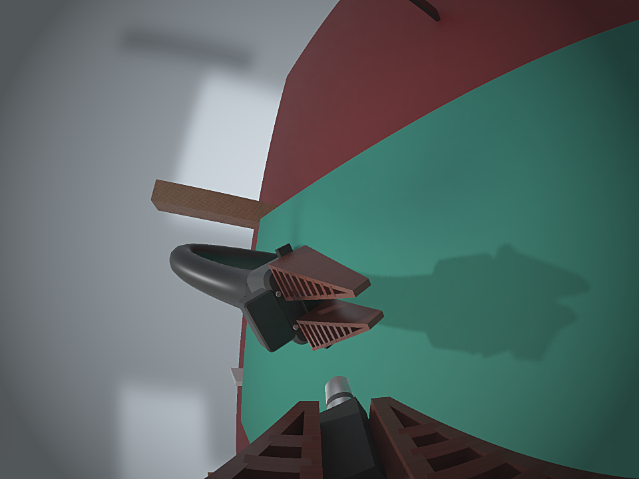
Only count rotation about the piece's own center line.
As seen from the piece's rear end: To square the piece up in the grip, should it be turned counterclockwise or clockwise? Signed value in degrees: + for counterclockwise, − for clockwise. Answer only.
-30
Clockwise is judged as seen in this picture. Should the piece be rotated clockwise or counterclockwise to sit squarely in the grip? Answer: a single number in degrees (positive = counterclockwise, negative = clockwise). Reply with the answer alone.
-30
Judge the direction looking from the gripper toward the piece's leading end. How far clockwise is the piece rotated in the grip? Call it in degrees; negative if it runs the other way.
-30
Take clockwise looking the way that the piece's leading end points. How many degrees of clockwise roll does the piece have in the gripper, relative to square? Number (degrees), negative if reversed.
-30
